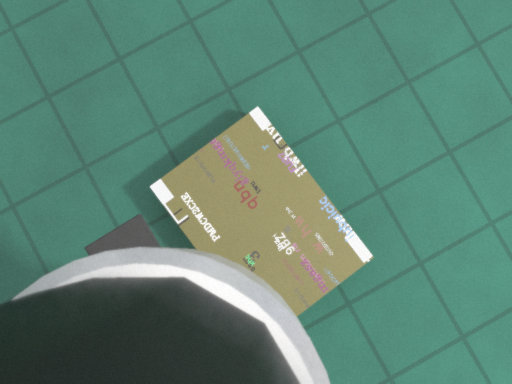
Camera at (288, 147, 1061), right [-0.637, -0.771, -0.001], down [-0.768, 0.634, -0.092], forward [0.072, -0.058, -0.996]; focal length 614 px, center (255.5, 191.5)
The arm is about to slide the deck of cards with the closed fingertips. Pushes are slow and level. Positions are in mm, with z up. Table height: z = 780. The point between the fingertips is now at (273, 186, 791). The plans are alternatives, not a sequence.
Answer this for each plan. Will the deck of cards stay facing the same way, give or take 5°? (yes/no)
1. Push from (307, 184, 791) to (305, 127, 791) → no
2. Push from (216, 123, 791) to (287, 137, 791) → yes
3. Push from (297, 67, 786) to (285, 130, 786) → no
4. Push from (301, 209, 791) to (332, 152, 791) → no
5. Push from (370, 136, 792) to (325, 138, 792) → yes
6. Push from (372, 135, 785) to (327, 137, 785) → yes
